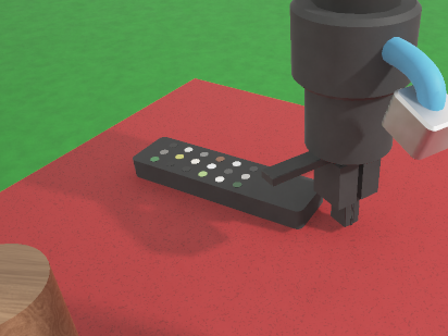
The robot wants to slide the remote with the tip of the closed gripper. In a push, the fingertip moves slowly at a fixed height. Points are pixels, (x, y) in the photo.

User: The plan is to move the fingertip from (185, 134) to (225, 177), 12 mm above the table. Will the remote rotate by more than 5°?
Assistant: Yes.
